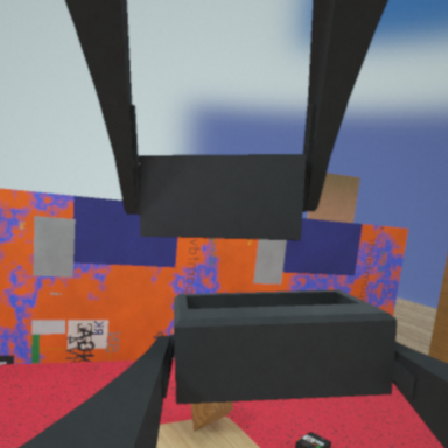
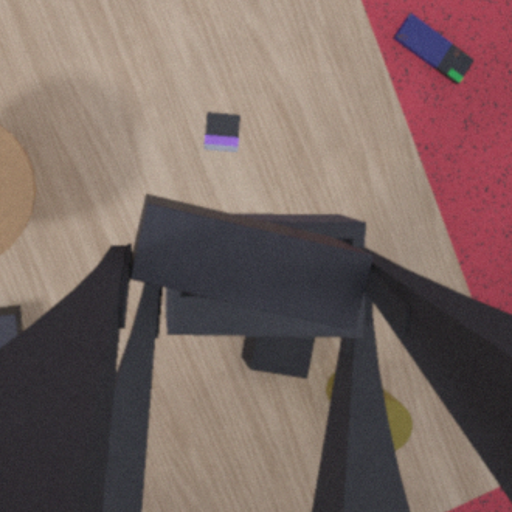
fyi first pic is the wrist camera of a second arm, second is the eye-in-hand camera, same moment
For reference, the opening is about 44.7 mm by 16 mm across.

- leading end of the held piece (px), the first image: (220,236)
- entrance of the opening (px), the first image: (267,299)
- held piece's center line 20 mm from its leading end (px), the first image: (222,164)
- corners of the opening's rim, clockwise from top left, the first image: (185,295), (335,291), (360,303), (187,309)
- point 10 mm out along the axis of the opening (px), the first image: (268,263)
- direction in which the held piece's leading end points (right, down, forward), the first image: [-0.01, 0.98, 0.18]
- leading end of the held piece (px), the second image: (230,246)
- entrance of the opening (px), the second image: (266,268)
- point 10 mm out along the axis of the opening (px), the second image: (275,276)
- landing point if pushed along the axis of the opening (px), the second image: (221,235)
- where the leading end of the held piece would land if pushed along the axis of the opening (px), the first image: (221,294)
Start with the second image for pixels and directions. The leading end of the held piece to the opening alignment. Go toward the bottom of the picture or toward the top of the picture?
down
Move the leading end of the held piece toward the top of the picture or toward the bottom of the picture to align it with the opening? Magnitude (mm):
down, 9 mm
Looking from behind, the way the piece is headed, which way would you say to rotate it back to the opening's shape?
Counterclockwise.
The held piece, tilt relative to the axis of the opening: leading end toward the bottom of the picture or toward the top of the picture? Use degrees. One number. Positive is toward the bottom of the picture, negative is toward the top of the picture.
-0.7
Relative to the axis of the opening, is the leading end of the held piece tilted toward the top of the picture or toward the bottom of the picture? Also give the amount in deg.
up, 0.7 deg
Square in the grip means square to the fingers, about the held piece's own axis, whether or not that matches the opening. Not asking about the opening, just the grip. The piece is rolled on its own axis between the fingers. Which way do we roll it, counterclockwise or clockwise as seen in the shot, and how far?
Counterclockwise, 12.9°
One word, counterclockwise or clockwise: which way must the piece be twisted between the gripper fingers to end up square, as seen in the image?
counterclockwise
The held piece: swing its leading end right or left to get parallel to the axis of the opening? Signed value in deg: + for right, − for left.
1.7
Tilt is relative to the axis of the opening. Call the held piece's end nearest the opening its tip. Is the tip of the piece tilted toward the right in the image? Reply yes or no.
no
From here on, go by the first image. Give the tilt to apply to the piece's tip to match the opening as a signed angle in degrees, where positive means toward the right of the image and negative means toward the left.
+1.8°
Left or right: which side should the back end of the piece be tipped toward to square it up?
Left
